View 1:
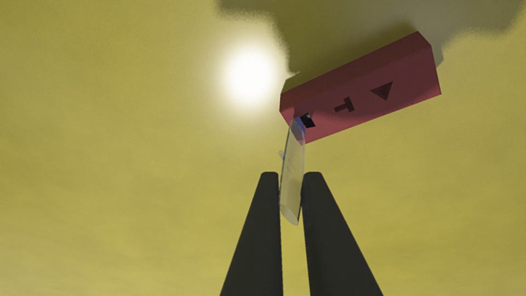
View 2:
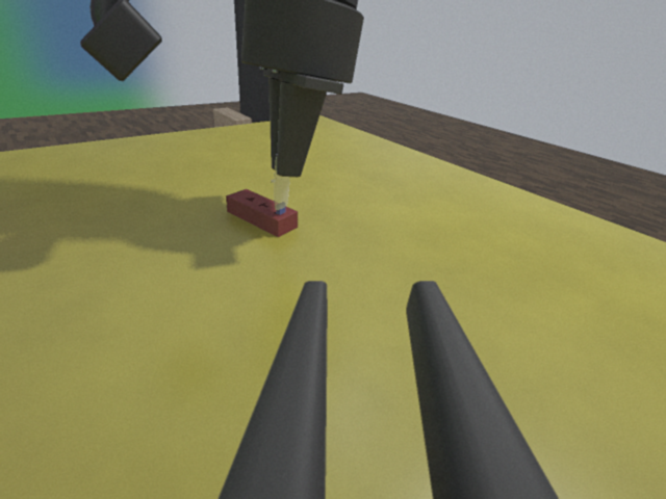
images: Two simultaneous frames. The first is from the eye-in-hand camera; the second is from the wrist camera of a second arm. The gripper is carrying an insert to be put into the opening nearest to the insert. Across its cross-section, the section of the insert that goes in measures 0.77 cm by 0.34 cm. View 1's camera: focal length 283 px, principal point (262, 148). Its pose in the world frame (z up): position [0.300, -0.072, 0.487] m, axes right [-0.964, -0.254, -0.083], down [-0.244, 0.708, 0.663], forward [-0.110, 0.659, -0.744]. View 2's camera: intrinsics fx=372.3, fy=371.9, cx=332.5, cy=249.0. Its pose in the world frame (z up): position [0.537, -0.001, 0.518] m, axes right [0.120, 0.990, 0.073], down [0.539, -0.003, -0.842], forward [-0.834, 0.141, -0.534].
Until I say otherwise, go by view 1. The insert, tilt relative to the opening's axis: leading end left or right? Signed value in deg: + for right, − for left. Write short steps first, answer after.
Leading end at (298, 123)
30 mm back along its center line: (293, 171)
If it were straight, that would be at (299, 171)
The difference has a component of 6.2 px left
At about 2.71 px/mm, that's 6.2 / 2.71 = 2.3 mm
Its back end leans asin(2.3 / 30) = 4° that way, so its leading end points right
Final answer: 4
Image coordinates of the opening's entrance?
(307, 121)
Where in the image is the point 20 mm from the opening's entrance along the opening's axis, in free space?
(309, 151)
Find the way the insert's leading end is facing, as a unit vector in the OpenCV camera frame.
[0.16, -0.66, 0.73]
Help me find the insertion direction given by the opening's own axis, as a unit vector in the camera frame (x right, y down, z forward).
[0.08, -0.66, 0.74]
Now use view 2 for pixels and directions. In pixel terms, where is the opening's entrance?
(279, 212)
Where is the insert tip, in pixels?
(281, 212)
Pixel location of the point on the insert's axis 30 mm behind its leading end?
(282, 177)
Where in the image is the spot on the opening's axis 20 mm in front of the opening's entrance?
(279, 188)
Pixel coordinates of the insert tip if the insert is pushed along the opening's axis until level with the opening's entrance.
(281, 214)
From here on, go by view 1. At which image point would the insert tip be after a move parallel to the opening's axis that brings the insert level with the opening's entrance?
(298, 121)
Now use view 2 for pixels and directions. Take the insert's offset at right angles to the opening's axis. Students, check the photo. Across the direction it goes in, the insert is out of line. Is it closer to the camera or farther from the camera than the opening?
Closer
